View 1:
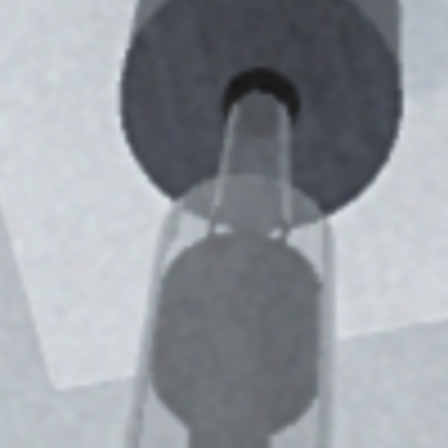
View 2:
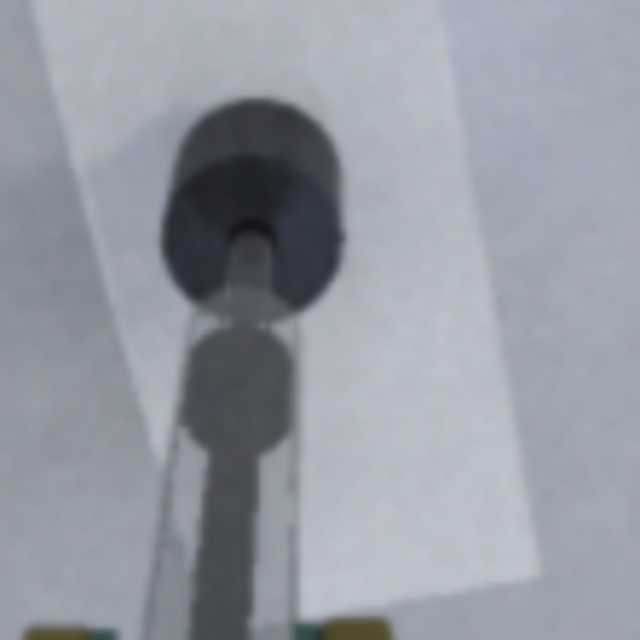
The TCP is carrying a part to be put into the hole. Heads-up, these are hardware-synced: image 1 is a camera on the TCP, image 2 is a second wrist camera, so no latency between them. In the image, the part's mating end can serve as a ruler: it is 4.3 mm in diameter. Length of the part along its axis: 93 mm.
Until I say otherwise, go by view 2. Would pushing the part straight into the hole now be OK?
Yes. It's lined up and straight, so guide it straight in.
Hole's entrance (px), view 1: (260, 103)
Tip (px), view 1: (258, 119)
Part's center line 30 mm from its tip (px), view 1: (236, 367)
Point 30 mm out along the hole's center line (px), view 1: (239, 344)
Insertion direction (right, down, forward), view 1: [-0.01, -0.40, 0.91]
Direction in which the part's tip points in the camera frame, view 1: [-0.01, -0.40, 0.91]
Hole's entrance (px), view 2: (252, 241)
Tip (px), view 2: (251, 250)
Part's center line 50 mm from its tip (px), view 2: (225, 562)
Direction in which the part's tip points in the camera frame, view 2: [-0.01, -0.40, 0.91]
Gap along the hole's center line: 2.1 mm
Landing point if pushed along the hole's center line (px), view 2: (252, 240)
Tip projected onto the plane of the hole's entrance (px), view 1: (260, 105)
